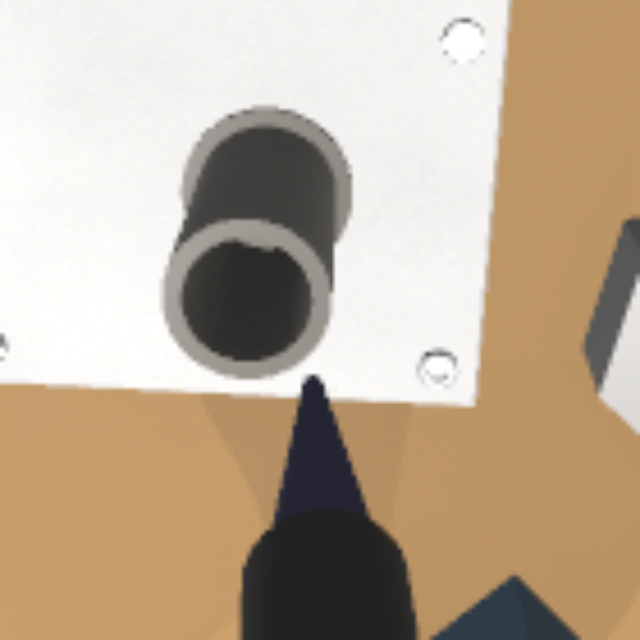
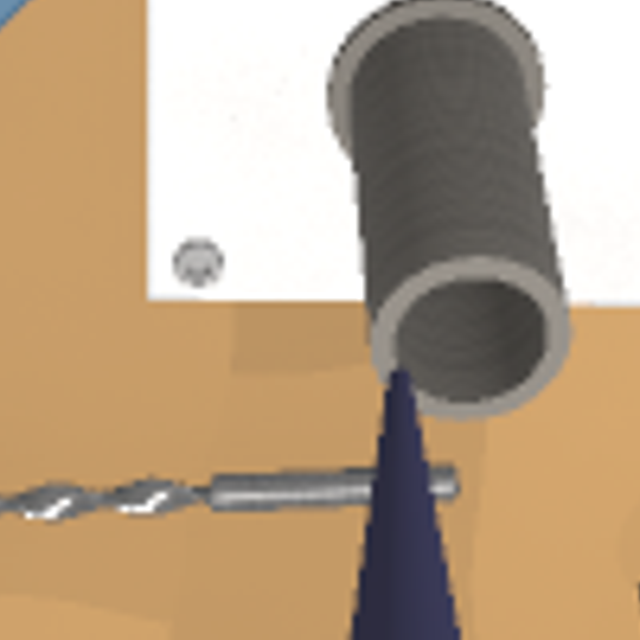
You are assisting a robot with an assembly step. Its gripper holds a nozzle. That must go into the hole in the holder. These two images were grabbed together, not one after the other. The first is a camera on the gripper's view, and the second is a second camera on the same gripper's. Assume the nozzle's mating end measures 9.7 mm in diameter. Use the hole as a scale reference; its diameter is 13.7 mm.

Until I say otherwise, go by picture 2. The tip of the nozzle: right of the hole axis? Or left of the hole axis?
left
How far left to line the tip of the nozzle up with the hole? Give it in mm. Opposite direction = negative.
-6.4
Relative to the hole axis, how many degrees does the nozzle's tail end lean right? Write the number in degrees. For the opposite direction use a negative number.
-3
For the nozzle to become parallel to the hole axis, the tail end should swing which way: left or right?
right
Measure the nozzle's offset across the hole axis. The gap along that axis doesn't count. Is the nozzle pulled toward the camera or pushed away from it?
pulled
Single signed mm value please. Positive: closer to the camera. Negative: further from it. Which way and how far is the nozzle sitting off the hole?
5.7
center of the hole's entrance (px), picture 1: (246, 300)
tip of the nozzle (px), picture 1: (312, 383)
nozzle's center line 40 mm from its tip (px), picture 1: (325, 586)
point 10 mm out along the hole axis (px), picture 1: (240, 335)
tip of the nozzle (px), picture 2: (399, 376)
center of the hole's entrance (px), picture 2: (470, 341)
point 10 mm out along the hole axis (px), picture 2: (481, 413)
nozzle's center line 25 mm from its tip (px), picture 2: (403, 583)
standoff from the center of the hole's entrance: 10.8 mm
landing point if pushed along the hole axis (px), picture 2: (391, 298)
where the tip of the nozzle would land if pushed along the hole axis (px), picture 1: (315, 343)
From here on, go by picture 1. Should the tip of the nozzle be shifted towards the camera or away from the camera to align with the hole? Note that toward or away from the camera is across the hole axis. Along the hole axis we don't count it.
towards
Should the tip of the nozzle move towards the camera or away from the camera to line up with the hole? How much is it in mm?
towards, 3.8 mm
